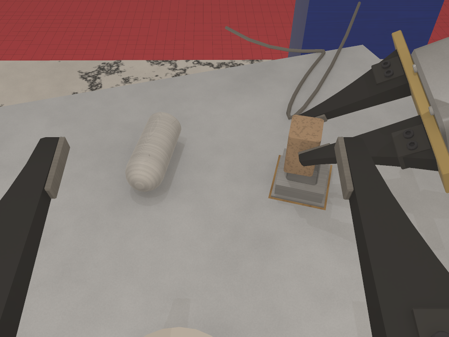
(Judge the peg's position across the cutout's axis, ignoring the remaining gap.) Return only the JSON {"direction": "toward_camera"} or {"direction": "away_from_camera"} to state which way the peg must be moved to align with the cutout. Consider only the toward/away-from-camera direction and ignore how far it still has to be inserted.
{"direction": "toward_camera"}
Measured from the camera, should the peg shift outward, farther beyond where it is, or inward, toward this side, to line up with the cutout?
Inward
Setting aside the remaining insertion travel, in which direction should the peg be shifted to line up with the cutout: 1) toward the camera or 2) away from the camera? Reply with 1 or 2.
1
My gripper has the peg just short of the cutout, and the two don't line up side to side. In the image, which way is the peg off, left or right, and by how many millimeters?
Left, 3 mm
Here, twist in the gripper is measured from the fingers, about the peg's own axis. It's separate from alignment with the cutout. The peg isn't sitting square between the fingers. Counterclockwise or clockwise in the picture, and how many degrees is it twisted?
Clockwise, 13°
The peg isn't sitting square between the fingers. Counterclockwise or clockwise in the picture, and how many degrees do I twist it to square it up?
Counterclockwise, 13°
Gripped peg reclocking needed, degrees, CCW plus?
+13°
